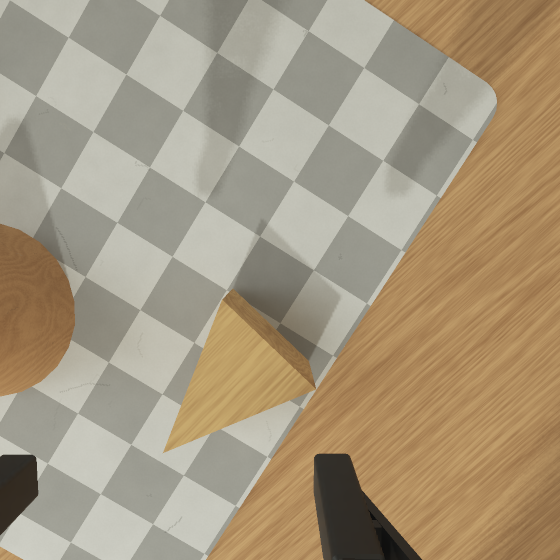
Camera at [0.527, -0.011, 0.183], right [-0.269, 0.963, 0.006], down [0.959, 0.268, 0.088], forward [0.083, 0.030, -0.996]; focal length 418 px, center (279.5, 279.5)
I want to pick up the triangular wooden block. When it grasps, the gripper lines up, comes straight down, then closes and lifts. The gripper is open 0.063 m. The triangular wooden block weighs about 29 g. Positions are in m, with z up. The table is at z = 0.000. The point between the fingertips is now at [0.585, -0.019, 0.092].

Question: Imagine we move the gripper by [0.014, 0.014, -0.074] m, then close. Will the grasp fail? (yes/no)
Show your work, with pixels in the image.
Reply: Open fingertips: [168, 415] and [322, 415]
Their height above the table: 0.018 m
Way in: clear.
The fingers overlap it by 0.019 m from their tips.
Width at the pads: 0.019 m
Once gripped, the pads press on it about 25° from head-on.
Weight: about 29 g
Center of mass: [238, 366], 0.025 m horizontally from the middle of where it's gripped
The pads can hold that.
Answer: no
